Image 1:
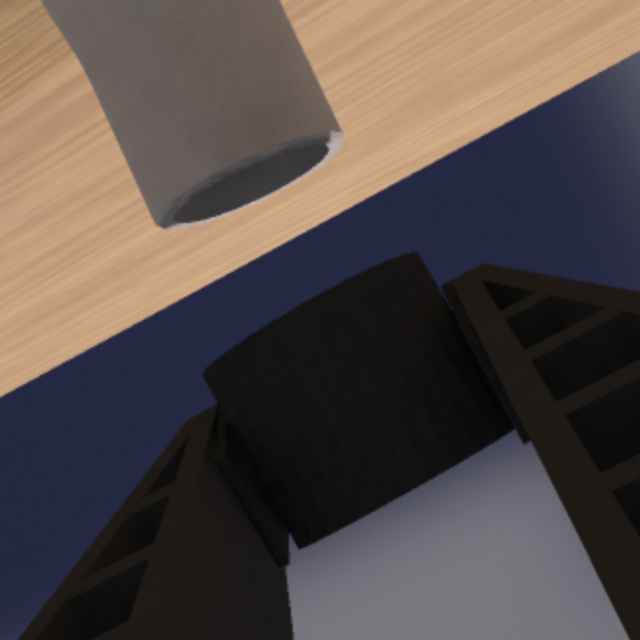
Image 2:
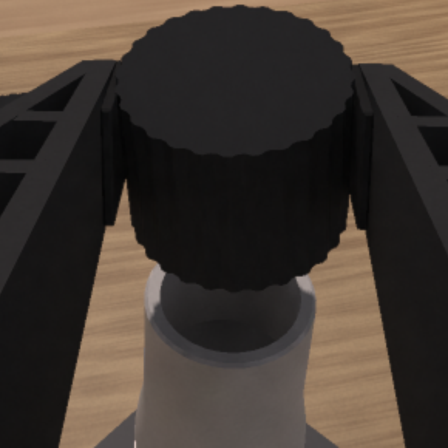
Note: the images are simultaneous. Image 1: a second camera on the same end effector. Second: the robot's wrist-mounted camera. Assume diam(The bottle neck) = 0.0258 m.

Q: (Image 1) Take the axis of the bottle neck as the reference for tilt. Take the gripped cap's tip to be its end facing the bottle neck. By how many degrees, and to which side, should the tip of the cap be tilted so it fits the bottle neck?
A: 5° to the right
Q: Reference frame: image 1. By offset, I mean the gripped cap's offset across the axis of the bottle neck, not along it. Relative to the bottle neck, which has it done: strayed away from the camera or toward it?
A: away
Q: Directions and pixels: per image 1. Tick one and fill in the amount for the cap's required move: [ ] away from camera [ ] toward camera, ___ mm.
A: Toward camera, 1 mm
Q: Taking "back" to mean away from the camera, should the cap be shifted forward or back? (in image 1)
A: forward
